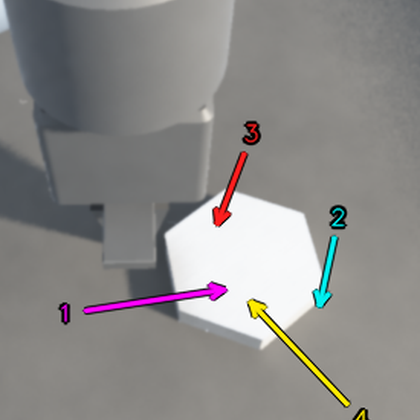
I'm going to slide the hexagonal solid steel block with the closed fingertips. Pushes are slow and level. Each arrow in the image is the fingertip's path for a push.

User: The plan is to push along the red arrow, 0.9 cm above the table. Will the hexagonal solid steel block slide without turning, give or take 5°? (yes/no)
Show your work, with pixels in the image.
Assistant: The push goes from (244, 154) to (217, 223).
In the image, it goes mostly down.
The center of mass is at (242, 266).
The push's line passes left of the center of mass.
Pushing down, left of the center of mass, turns it counterclockwise.
Answer: no
